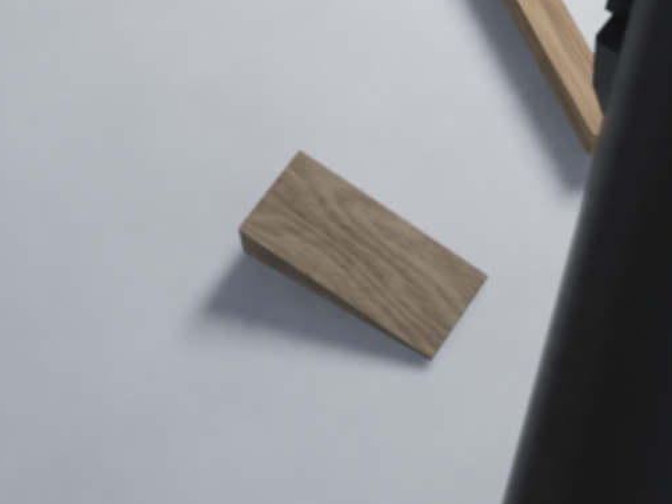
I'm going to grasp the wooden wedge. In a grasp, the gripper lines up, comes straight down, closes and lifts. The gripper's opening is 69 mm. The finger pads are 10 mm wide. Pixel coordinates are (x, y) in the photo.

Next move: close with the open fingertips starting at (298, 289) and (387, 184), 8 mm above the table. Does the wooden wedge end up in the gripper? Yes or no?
Yes
